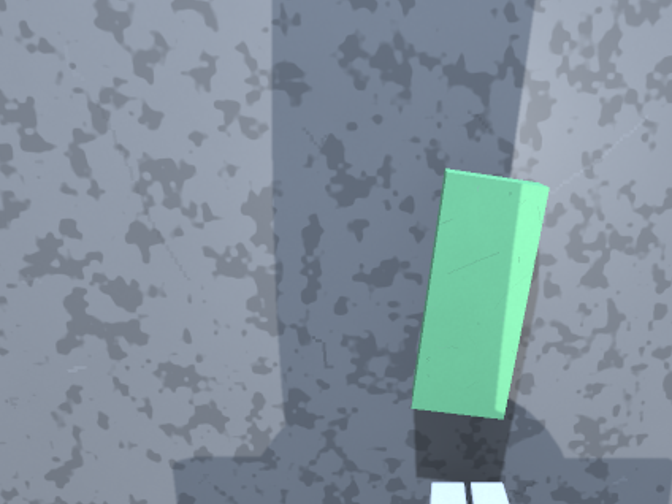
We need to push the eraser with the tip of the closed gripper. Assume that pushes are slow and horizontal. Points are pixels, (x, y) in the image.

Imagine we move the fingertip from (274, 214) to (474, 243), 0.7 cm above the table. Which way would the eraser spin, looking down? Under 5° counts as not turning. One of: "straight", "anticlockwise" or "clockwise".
clockwise
